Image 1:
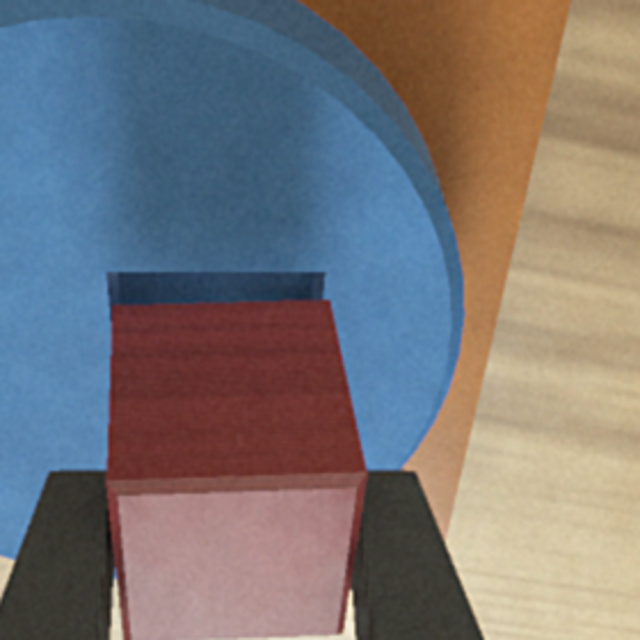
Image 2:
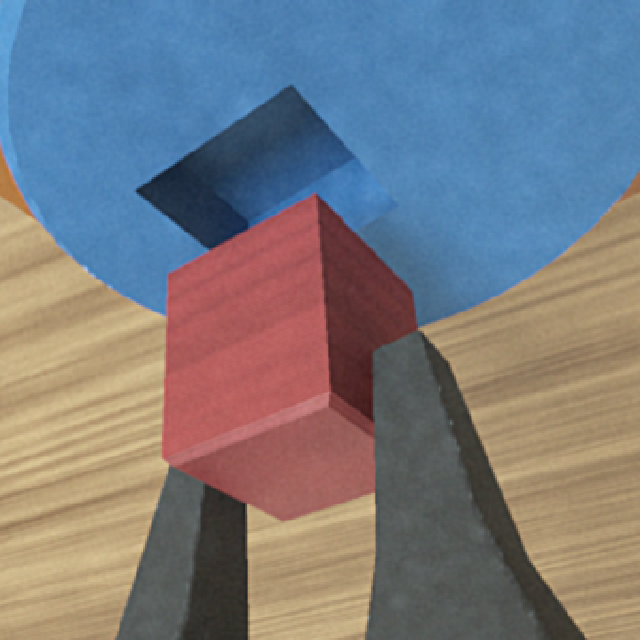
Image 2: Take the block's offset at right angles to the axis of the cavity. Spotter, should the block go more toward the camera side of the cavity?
Yes

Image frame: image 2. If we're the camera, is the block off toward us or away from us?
away from us

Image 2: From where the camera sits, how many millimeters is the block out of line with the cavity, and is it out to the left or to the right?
1.9 mm, to the right

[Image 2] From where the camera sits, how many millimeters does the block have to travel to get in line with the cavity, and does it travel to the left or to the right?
1.9 mm, to the left

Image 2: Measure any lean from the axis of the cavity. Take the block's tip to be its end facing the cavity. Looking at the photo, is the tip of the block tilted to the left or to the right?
To the right.
